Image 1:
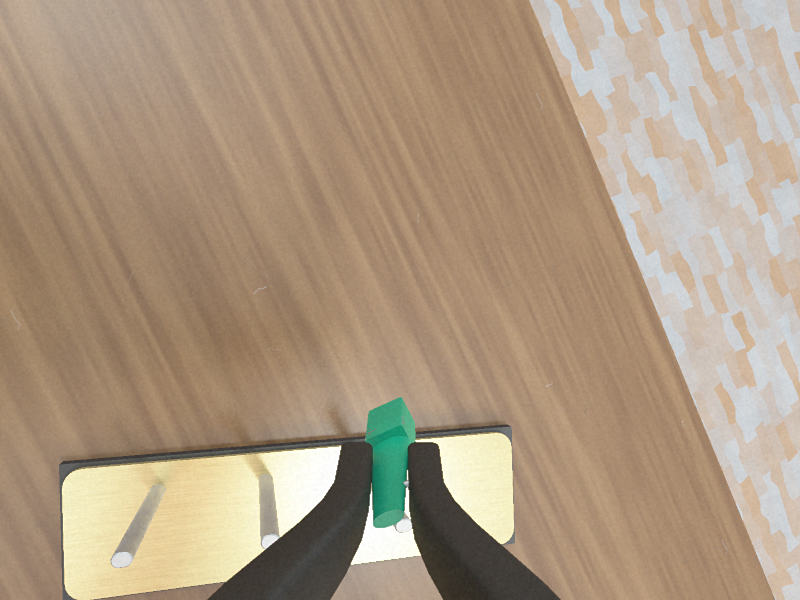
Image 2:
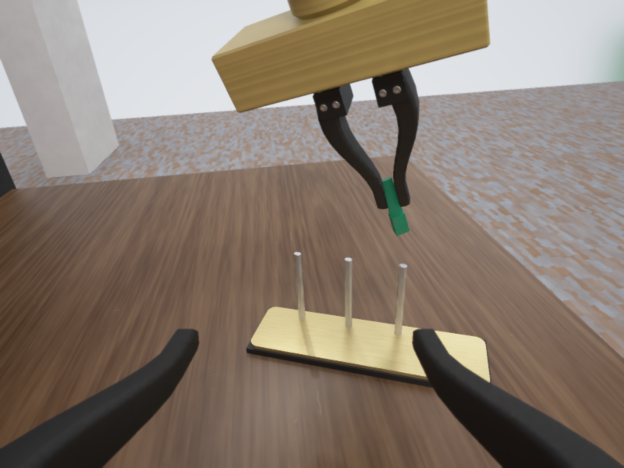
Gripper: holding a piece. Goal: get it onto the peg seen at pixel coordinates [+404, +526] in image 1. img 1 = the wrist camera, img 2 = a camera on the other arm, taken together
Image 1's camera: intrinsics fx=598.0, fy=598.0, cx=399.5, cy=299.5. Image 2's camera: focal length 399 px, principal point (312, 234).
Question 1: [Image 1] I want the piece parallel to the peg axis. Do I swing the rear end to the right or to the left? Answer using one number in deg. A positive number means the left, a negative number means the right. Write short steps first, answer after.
Leading end at (391, 417)
30 mm back along its center line: (389, 471)
If it were straight, that would be at (420, 439)
The difference has a component of 28.5 px to the left
At about 4.12 px/mm, that's 28.5 / 4.12 = 6.9 mm
Its rear end leans asin(6.9 / 30) = 13° that way, so its leading end points to the right
So: -13
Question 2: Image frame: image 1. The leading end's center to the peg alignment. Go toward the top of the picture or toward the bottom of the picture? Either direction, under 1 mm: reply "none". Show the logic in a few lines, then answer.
Leading end at (391, 417), peg at (404, 526)
Gap along the axis ≈ 8.6 mm
Pushed straight on, it lands at (385, 411)
Its miss has a component of 115.6 px toward the top of the picture
Scale that way ≈ 3.35 px/mm
Offset = 115.6 / 3.35 = 34.5 mm
So: Down
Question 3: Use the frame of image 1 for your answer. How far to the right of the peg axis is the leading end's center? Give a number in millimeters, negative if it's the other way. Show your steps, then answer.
Leading end at (391, 417), peg at (404, 526)
Gap along the axis ≈ 8.6 mm
Pushed straight on, it lands at (385, 411)
Its miss has a component of 19.0 px to the left
Scale that way ≈ 3.26 px/mm
Offset = 19.0 / 3.26 = 5.8 mm
So: -5.8
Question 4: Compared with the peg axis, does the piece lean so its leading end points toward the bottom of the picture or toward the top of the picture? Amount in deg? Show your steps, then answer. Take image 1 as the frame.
Leading end at (391, 417)
30 mm back along its center line: (389, 471)
If it were straight, that would be at (420, 439)
The difference has a component of 31.5 px toward the bottom of the picture
At about 4.25 px/mm, that's 31.5 / 4.25 = 7.4 mm
Its rear end leans asin(7.4 / 30) = 14° that way, so its leading end points toward the top of the picture
So: 14° up
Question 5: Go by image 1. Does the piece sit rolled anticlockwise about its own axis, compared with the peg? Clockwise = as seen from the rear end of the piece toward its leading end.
Yes
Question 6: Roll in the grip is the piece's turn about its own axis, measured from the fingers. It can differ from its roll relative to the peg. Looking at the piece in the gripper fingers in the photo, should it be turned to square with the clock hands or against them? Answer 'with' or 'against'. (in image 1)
with
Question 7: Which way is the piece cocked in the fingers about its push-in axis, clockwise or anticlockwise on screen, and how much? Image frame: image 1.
anticlockwise, 26°
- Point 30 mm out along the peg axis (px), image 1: (433, 568)
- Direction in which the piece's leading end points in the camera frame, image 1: [0.00, -0.24, 0.97]
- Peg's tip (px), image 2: (403, 265)
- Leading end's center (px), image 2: (401, 230)
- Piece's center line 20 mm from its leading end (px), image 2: (395, 210)
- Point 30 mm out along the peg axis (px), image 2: (405, 227)
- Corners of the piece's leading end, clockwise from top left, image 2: (392, 229), (405, 224), (410, 231), (396, 236)
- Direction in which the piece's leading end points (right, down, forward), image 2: [0.34, 0.73, 0.59]
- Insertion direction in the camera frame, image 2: [0.05, 0.87, 0.49]
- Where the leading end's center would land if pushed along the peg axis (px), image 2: (400, 240)
